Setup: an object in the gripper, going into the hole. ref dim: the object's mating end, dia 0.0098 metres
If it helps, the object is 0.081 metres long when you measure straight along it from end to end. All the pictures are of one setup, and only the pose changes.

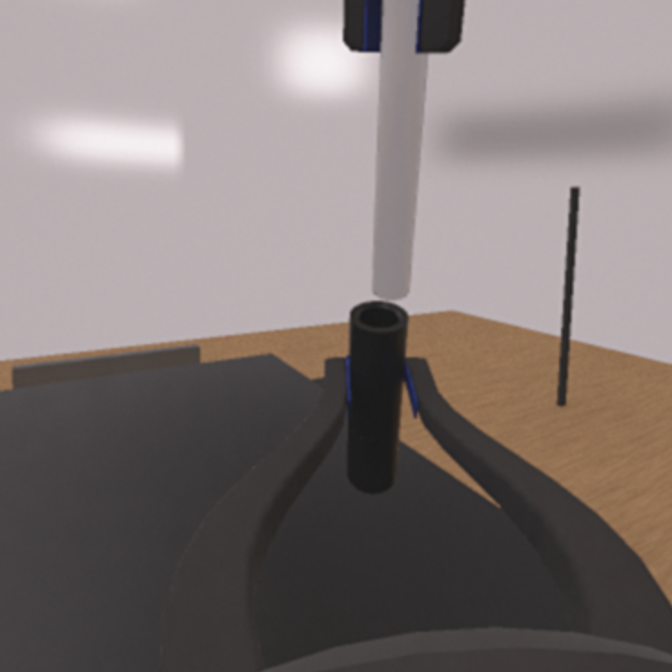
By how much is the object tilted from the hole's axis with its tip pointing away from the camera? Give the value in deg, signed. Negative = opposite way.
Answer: 0

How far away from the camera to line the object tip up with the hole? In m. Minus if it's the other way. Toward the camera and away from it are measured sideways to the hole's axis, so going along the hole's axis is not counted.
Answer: 0.0020

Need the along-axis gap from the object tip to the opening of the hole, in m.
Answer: 0.0086 m

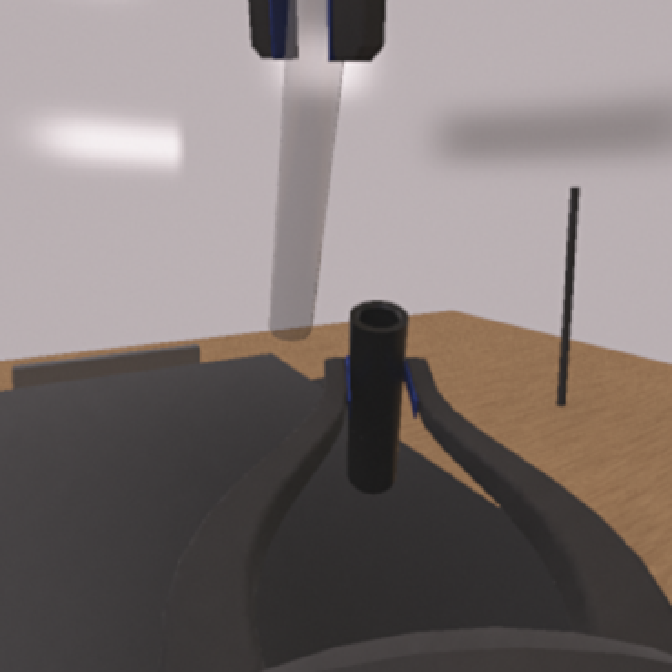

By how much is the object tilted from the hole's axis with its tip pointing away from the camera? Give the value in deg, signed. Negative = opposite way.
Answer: 3

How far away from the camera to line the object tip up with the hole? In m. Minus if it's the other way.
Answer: 0.0188

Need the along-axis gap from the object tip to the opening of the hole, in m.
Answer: 0.0082 m

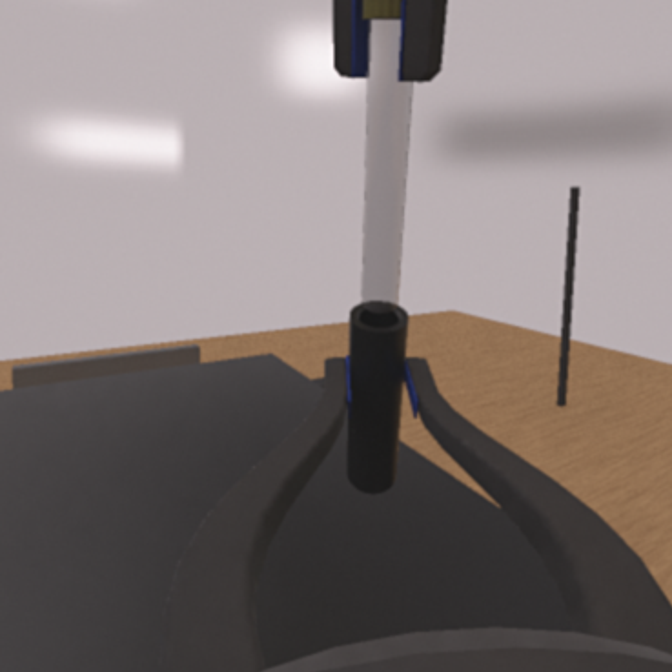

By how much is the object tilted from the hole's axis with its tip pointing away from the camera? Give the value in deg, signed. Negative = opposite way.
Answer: 0

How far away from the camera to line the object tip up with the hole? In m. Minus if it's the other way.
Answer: 0.0000

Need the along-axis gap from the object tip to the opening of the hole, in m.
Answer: 0.0035 m

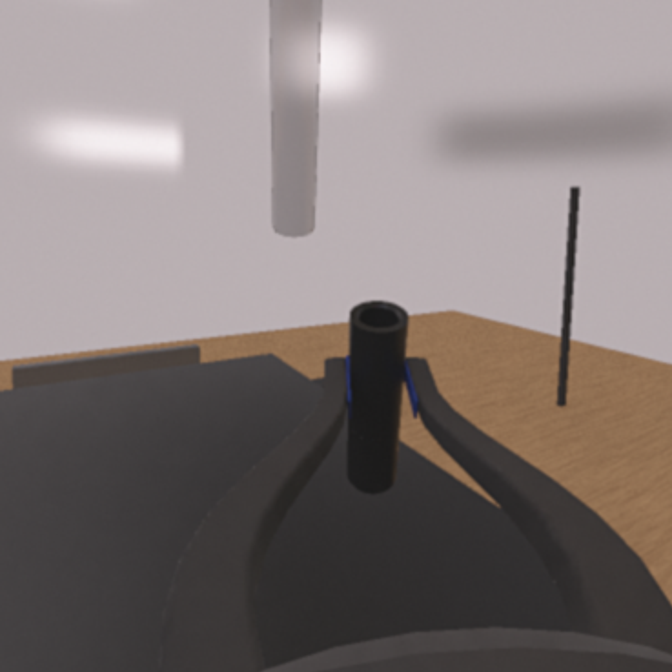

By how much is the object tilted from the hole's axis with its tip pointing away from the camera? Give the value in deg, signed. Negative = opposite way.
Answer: 1

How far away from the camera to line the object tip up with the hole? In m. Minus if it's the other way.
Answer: 0.0063

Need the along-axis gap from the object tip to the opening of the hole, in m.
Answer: 0.0271 m

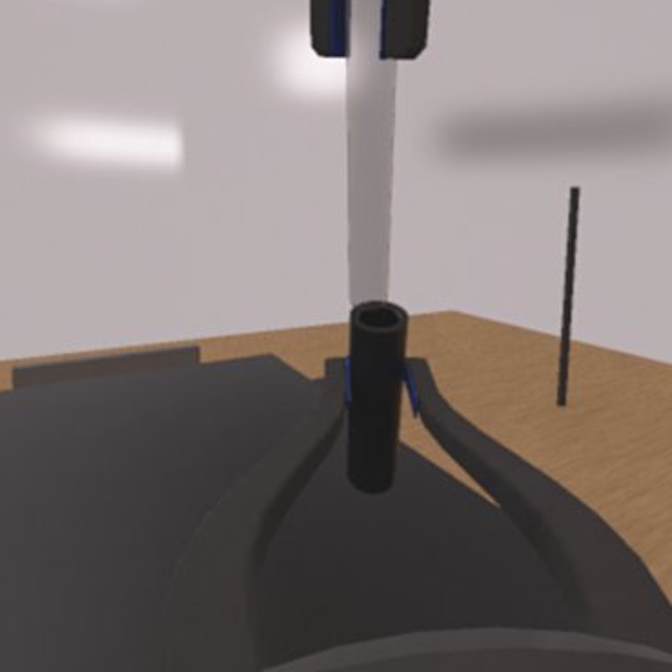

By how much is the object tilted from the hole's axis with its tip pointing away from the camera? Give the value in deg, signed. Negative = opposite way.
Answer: 2

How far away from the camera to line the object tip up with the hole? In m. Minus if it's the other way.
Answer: 0.0059

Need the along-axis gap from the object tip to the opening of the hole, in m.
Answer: 0.0077 m

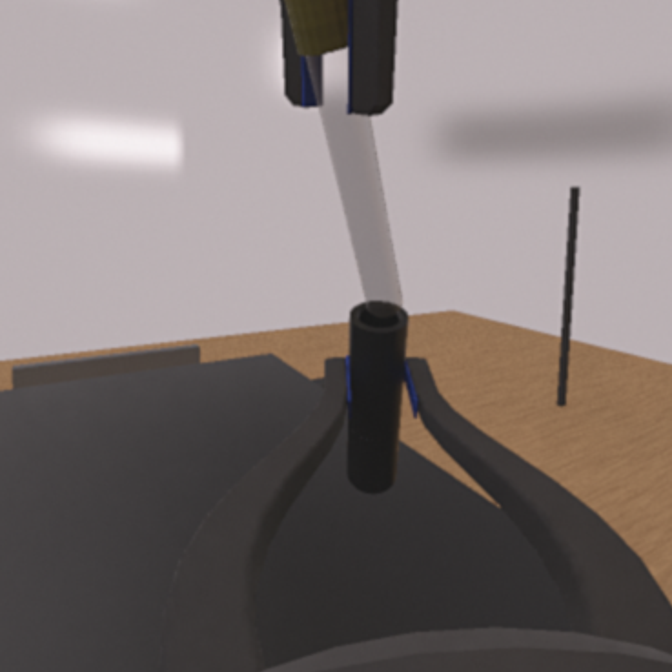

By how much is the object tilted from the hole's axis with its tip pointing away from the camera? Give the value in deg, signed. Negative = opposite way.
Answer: 14

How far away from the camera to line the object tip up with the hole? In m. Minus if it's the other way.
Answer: -0.0022

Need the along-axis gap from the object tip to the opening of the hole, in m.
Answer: 0.0018 m

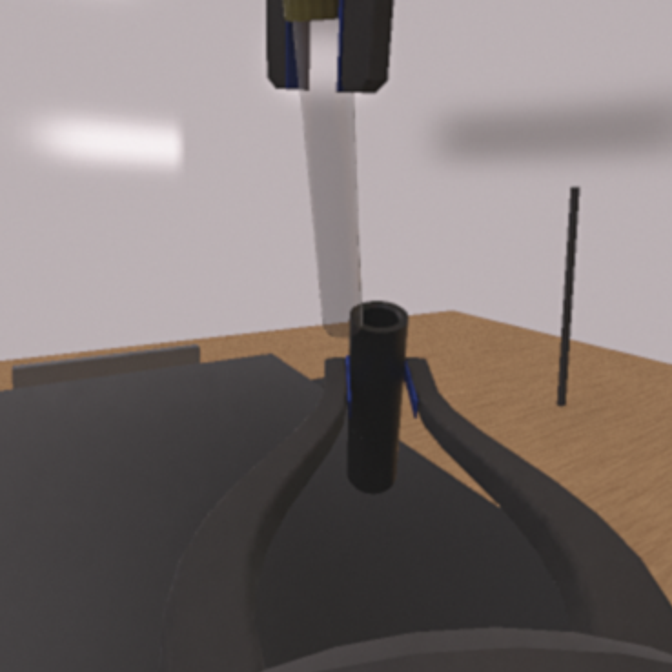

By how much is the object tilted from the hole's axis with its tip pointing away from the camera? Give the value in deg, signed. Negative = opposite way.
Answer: 7

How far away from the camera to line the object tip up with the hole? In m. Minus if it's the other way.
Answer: 0.0110

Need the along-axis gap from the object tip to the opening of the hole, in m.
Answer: 0.0035 m

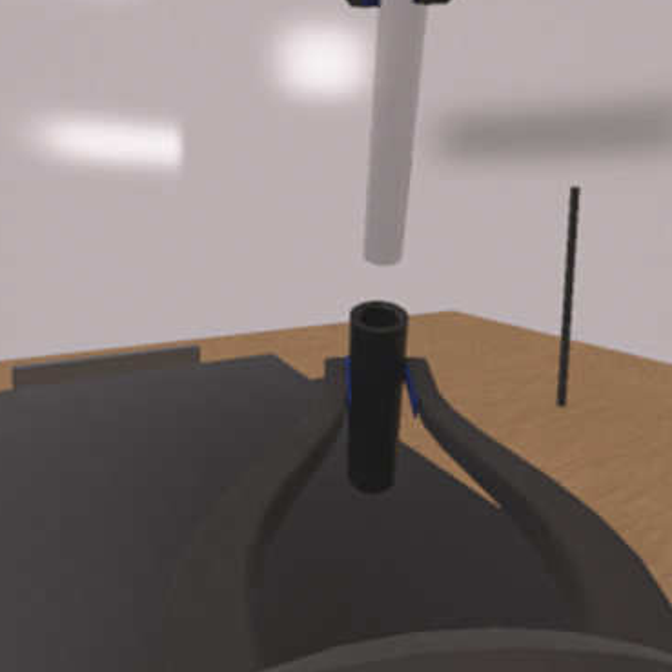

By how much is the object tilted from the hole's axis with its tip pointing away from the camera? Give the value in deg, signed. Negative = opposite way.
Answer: -1

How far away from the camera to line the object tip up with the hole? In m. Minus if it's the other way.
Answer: 0.0002

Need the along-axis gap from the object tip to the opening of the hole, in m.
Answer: 0.0170 m
